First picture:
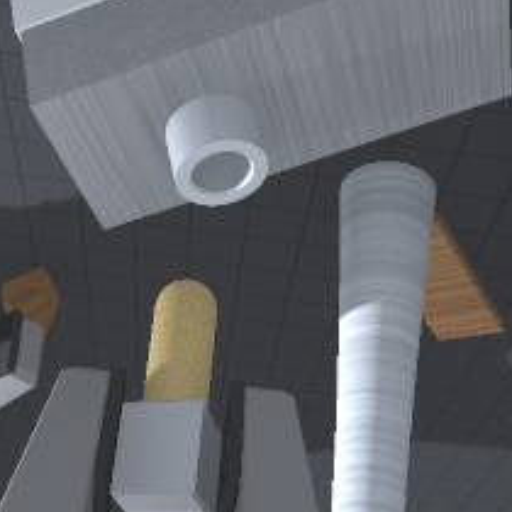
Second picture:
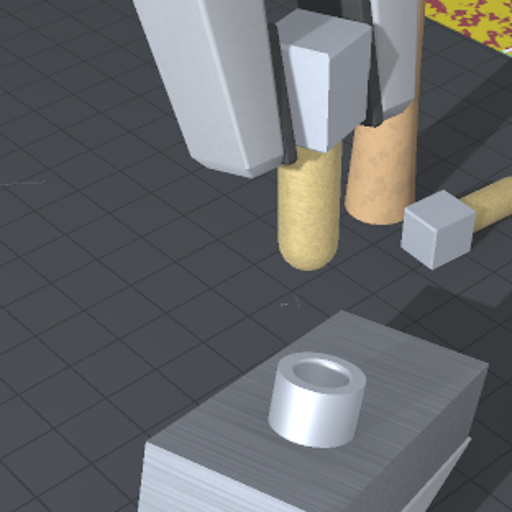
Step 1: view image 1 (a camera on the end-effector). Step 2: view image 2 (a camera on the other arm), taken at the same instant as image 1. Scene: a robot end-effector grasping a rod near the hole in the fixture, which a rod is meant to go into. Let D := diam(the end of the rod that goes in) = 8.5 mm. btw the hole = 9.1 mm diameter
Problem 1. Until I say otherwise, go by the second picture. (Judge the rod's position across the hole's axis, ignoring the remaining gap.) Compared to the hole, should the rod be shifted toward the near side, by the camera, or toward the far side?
Toward the far side, 6.6 mm.

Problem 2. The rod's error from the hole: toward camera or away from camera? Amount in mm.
Toward camera, 6.6 mm.

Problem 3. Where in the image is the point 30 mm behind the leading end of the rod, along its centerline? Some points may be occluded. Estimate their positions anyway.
x=311, y=62

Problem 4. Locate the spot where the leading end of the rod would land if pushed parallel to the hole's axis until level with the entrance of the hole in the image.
x=285, y=384

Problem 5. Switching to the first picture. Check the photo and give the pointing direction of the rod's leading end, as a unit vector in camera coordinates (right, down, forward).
[0.12, -0.85, 0.51]

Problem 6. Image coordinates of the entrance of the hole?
x=222, y=174

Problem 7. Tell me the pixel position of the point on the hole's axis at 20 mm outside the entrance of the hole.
x=248, y=278

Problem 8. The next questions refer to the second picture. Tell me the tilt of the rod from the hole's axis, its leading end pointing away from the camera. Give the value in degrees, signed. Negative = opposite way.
13

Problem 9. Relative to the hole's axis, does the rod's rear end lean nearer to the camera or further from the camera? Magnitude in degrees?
Nearer, 13 deg

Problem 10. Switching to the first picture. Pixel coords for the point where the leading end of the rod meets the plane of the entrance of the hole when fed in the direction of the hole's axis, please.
x=166, y=181

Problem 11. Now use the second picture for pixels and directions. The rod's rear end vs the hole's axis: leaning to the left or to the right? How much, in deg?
Left, 8 deg

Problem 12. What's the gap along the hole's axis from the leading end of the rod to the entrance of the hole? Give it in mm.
19.7 mm

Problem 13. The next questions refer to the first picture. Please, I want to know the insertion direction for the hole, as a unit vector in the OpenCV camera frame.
[-0.15, -0.83, 0.54]

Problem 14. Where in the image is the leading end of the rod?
x=188, y=285

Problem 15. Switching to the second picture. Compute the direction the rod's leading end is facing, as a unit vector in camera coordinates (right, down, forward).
[0.02, 0.71, 0.70]

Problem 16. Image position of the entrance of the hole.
x=322, y=372

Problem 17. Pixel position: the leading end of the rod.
x=307, y=265
